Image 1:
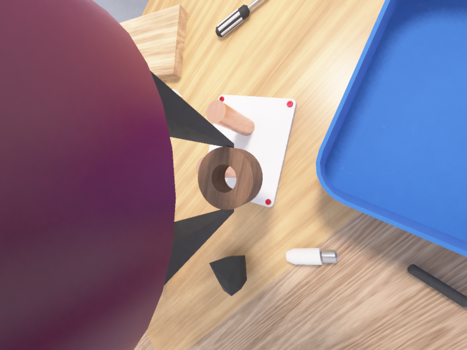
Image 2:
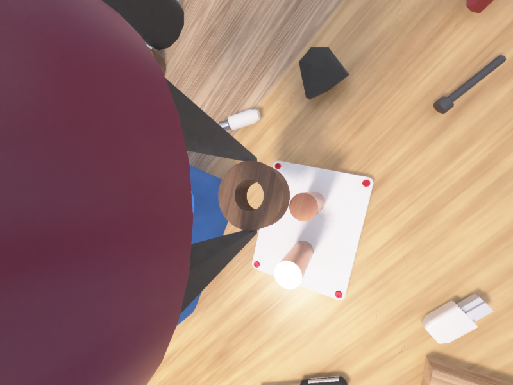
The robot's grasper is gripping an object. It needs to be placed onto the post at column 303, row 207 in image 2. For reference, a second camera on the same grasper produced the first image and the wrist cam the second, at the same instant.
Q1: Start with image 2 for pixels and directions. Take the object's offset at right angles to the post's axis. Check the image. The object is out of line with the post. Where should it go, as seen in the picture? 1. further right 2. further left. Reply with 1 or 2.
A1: 1
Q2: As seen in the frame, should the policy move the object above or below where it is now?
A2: Below
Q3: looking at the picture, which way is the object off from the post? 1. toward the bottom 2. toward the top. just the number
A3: 2
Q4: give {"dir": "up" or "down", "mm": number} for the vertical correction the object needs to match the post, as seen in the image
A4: {"dir": "down", "mm": 7}
